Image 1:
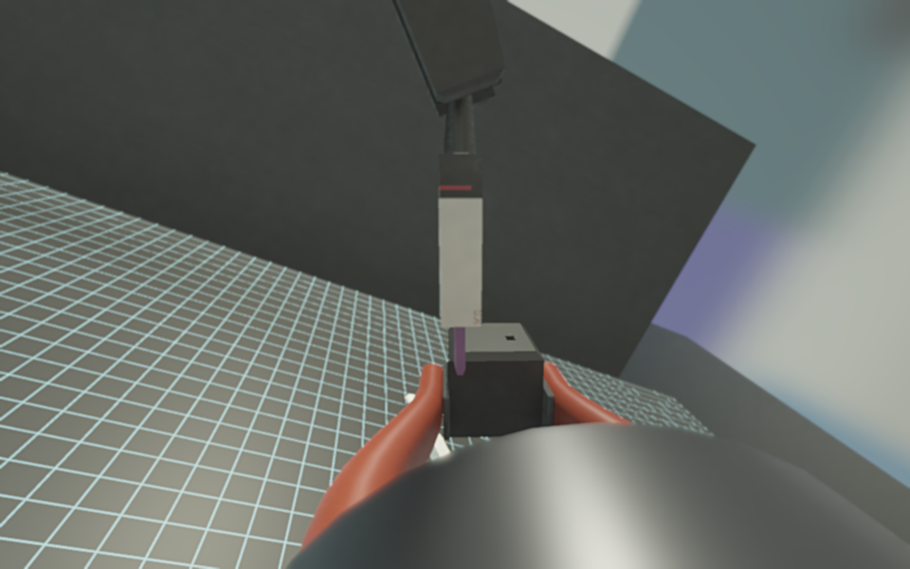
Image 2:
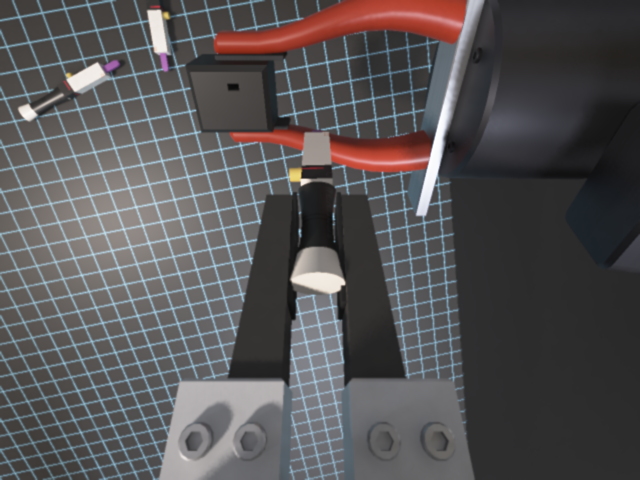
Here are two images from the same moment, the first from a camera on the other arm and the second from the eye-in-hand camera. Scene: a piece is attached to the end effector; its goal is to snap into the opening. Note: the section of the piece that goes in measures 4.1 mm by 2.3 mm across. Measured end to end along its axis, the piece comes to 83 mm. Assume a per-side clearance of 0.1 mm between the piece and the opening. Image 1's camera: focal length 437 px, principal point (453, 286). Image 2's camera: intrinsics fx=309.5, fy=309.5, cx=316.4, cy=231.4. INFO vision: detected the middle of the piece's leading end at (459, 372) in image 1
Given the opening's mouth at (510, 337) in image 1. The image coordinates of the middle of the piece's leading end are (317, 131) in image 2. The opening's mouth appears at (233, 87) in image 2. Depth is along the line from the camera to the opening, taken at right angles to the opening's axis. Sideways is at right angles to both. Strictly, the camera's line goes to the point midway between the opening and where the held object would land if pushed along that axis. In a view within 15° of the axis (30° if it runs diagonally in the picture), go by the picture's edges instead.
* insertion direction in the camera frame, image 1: [0.00, 0.98, 0.20]
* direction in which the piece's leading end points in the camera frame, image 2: [0.00, -0.63, 0.78]
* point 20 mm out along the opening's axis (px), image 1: (511, 272)
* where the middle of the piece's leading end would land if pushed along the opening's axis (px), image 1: (459, 383)
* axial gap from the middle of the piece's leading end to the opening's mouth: 2.6 mm
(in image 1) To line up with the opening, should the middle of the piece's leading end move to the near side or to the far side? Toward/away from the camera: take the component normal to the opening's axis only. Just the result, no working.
far side
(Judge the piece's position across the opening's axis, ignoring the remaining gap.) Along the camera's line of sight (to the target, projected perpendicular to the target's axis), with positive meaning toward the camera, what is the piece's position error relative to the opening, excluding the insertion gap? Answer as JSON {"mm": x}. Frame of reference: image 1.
{"mm": 33.9}
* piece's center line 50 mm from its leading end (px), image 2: (317, 196)
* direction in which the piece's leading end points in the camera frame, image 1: [0.00, 0.98, 0.20]
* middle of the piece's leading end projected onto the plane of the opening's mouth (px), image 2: (317, 128)
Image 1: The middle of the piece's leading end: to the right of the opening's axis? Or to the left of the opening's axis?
left
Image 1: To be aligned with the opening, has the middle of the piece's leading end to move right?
yes
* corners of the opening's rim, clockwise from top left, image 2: (227, 83), (238, 83), (239, 90), (228, 90)
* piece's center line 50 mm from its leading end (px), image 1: (459, 143)
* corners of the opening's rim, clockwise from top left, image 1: (505, 335), (513, 335), (515, 340), (507, 340)
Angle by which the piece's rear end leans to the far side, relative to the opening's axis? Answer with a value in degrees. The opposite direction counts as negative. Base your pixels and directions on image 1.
0
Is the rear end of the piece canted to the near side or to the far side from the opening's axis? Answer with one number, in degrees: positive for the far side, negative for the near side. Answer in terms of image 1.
0
